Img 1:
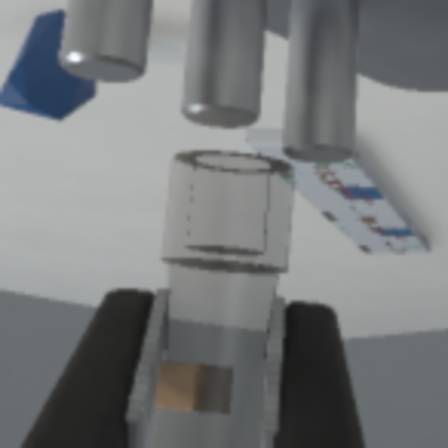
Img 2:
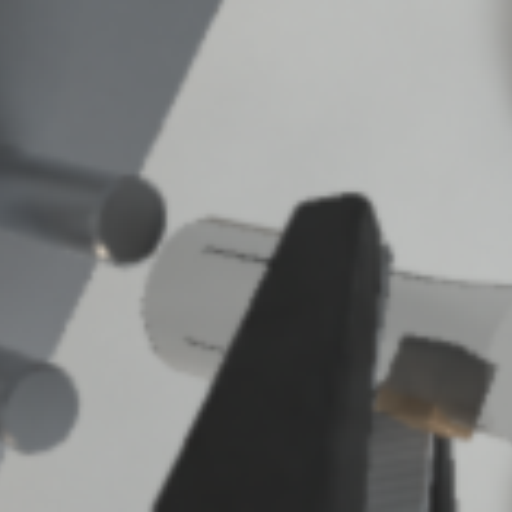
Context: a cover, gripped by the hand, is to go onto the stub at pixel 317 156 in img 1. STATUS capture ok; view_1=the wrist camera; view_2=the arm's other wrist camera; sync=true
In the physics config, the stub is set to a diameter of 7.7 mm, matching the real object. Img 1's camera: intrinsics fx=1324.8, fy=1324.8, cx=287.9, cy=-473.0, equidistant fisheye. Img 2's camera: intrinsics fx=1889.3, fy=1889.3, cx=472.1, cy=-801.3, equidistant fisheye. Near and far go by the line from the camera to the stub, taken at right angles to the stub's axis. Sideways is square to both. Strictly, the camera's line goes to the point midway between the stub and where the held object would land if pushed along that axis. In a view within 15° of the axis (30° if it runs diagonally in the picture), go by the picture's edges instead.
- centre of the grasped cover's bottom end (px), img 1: (233, 162)
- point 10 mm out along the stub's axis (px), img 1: (313, 246)
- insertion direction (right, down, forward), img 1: [0.06, -0.76, 0.64]
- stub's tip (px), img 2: (133, 222)
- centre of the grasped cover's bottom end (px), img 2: (204, 296)
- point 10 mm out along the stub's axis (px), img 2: (217, 243)
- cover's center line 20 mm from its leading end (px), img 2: (392, 338)
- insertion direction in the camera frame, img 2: [-0.75, 0.23, 0.62]
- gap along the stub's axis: 0.000 m
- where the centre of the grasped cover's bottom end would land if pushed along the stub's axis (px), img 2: (200, 295)
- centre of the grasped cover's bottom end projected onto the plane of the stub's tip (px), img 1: (233, 158)
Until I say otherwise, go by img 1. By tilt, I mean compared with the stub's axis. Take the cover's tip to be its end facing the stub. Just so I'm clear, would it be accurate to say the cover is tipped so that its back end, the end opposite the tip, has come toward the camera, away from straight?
No
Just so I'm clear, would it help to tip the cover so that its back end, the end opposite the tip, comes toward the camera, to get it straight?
Yes
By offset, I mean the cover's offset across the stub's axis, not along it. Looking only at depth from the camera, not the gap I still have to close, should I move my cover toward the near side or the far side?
Toward the near side.
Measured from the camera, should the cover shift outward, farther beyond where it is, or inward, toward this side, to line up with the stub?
Inward
